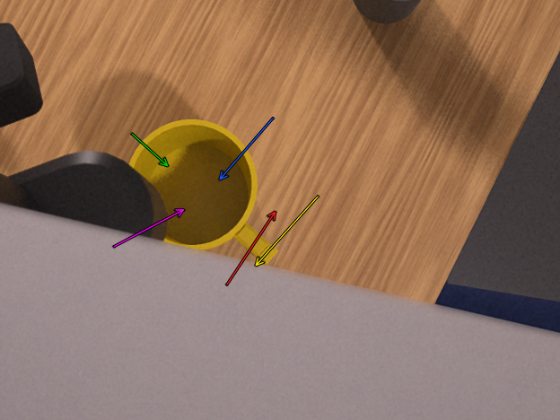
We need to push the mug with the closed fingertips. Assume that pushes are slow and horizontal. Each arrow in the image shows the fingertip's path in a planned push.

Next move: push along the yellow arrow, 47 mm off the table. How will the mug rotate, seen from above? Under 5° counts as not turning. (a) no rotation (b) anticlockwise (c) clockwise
c
